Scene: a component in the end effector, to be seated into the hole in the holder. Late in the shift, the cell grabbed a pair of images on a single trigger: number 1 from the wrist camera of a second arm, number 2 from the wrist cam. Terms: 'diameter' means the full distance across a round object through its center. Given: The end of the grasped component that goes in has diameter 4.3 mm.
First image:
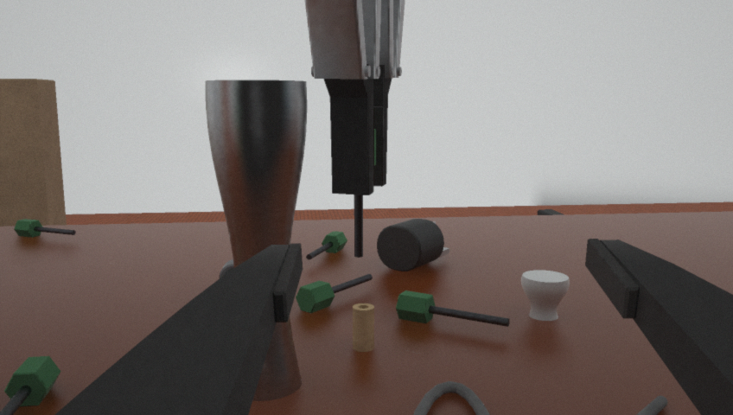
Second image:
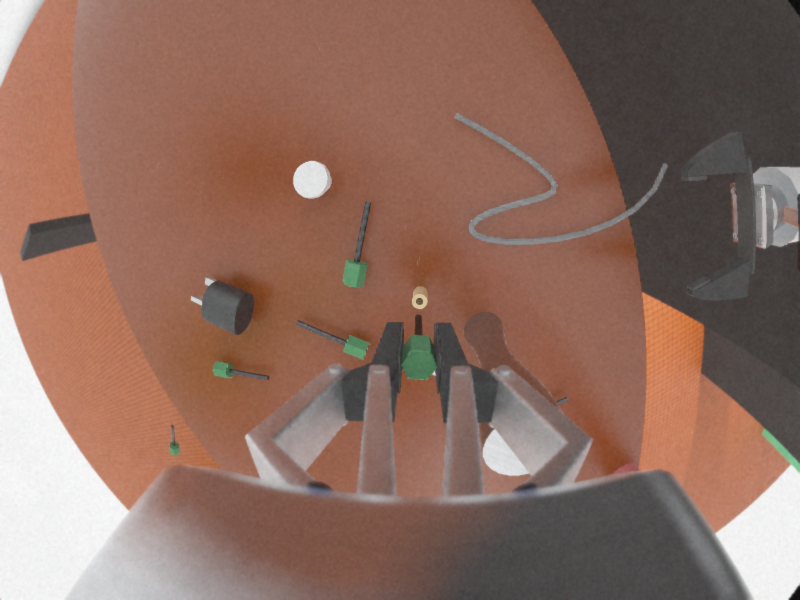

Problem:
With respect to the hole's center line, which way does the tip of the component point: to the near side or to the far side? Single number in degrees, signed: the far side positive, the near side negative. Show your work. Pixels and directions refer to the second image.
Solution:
Tip at (418,317)
50 mm back along its center line: (419,354)
If it were straight, that would be at (414,355)
The difference has a component of 1.4 px to the near side
At about 1.94 px/mm, that's 1.4 / 1.94 = 0.7 mm
Its tail end leans asin(0.7 / 50) = 1° that way, so its tip points to the far side
Answer: +1
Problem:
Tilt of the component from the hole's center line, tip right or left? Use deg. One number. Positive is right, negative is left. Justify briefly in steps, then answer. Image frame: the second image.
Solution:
Tip at (418,317)
50 mm back along its center line: (419,354)
If it were straight, that would be at (414,355)
The difference has a component of 4.2 px right
At about 2.19 px/mm, that's 4.2 / 2.19 = 1.9 mm
Its tail end leans asin(1.9 / 50) = 2° that way, so its tip points left
Answer: -2
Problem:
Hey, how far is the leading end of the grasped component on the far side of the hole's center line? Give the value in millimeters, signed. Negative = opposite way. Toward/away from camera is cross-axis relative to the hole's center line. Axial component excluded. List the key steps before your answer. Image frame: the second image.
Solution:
The second image: tip at (418,317), hole at (419,301)
The first image: tip at (358,256), hole at (363,306)
Let g be the gap along the axis, d the offset away from the second image's camera, and s the offset to the right in the second image
s ≈ 0.2 mm
In the second image it looks 9.8 mm out along the axis: 0.3 g + 0.95 d = 9.8
In the first image it looks 24.0 mm out along the axis: 0.95 g + 0.11 d - 0.3 s = 24.0
Solving: g = 25.0 mm, d = 2.4 mm
Answer: +2.4
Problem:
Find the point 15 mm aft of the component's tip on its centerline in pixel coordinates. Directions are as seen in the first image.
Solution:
(358,225)
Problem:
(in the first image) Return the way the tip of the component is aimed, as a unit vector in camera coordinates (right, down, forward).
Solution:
[0.00, 0.98, 0.21]
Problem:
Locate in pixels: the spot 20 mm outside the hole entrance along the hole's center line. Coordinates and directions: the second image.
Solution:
(418,311)
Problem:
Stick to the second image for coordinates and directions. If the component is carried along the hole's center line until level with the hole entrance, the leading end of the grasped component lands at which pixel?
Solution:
(419,304)
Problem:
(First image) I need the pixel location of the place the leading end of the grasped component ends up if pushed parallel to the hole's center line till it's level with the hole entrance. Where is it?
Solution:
(358,306)
